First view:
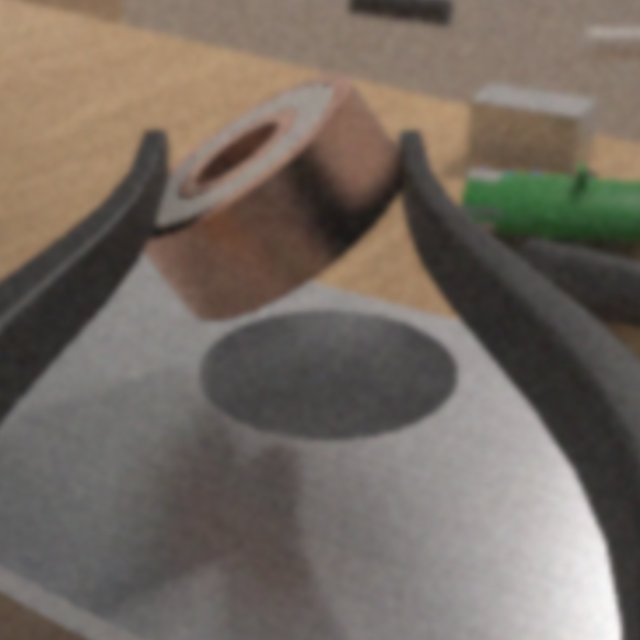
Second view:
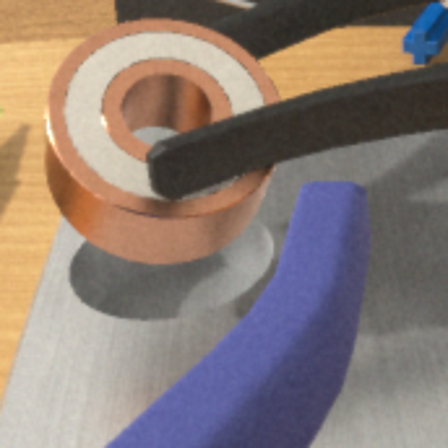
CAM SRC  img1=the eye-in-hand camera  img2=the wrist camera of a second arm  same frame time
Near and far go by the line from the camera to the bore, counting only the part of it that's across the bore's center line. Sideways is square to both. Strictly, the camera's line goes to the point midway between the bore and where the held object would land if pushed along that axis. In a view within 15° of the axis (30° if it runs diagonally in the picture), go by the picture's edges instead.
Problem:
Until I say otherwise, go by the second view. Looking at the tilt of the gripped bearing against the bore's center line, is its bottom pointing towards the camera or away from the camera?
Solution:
away
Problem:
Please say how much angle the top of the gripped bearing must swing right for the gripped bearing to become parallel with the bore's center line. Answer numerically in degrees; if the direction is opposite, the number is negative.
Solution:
-11
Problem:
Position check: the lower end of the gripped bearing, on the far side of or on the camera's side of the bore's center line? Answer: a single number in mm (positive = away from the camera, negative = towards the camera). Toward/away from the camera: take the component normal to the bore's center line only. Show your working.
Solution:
The second view: bottom at [156, 162], bore at [170, 256]
The first view: bottom at [296, 233], bore at [328, 369]
Let g be the gap along the axis, d the offset away from the second view's camera, and s the offset to the right in the second view
s ≈ 0.6 mm
In the second view it looks 16.1 mm out along the axis: 0.85 g + 0.53 d = 16.1
In the first view it looks -4.9 mm across the axis (right is positive): 0.94 d - 0.35 s = -4.9
Solving: g = 22.1 mm, d = -5.0 mm
Final answer: -5.0
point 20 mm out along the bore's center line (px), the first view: [329, 251]
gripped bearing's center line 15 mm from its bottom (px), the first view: [237, 153]
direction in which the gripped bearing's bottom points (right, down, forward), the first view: [0.56, 0.81, 0.19]
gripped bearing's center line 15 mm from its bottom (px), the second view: [167, 110]
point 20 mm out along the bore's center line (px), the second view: [153, 161]
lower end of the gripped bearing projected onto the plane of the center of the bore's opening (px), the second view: [175, 269]
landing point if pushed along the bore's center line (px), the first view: [296, 365]
